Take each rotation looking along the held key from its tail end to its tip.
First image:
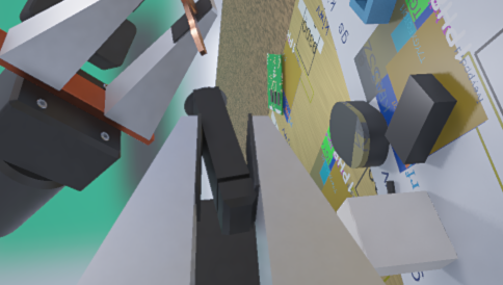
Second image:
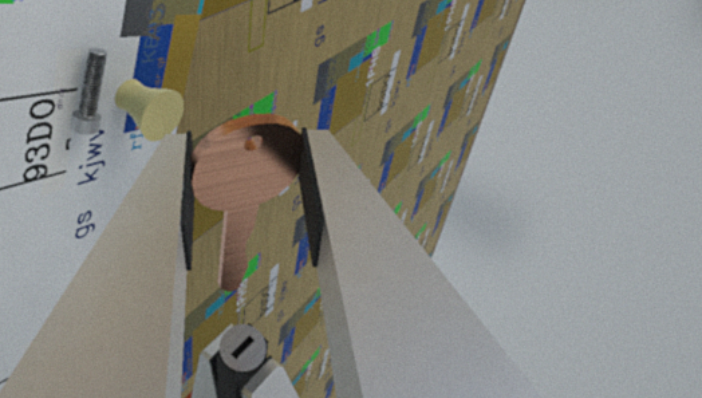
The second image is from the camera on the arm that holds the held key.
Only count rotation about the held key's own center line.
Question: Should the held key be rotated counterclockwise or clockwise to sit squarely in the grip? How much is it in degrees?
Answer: Clockwise, 18°
